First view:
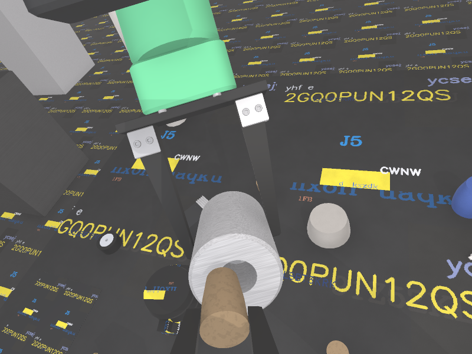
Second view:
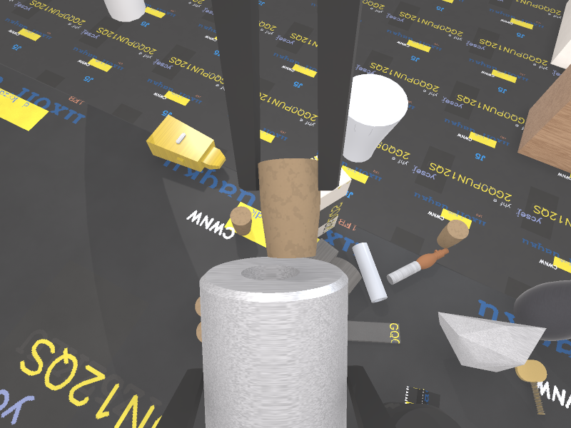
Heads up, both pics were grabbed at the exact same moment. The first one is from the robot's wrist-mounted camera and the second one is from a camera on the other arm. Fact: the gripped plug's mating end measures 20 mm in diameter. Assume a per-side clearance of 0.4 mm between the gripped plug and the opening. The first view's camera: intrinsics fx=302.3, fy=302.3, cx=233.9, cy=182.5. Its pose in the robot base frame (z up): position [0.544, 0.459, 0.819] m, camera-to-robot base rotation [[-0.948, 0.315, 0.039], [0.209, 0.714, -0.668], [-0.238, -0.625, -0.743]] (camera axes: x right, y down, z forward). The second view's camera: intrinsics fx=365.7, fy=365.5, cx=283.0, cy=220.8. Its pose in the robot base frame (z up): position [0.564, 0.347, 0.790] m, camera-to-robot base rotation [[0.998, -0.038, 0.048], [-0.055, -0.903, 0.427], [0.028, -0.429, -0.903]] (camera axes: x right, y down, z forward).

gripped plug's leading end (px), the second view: [291, 255]

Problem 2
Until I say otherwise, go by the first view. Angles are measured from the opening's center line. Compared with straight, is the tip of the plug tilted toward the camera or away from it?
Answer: The tip is tilted 7° toward the camera.

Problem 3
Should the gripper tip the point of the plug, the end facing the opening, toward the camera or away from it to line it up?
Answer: Away from it
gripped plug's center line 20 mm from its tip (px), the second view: [290, 196]
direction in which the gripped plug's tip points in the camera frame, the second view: [0.03, 1.00, 0.00]

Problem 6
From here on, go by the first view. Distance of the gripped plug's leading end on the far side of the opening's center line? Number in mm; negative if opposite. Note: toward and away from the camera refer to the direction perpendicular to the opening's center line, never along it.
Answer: -3.2
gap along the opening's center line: 7.0 mm
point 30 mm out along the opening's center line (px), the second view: [269, 187]

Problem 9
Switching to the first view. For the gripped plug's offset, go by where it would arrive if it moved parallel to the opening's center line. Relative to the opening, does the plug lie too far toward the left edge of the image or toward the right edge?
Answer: It lies too far toward the left edge.

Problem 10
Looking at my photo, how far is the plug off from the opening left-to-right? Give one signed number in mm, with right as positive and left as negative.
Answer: -8.5 mm

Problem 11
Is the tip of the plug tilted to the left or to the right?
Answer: The tip is tilted to the left.

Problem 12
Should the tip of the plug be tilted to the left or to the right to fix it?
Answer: The tip should be tilted to the right.
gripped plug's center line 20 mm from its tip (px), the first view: [223, 309]
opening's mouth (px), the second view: [270, 272]
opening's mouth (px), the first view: [238, 277]
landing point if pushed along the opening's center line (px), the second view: [291, 275]
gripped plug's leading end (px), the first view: [222, 280]
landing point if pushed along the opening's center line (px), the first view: [222, 272]
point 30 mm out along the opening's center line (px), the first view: [240, 315]
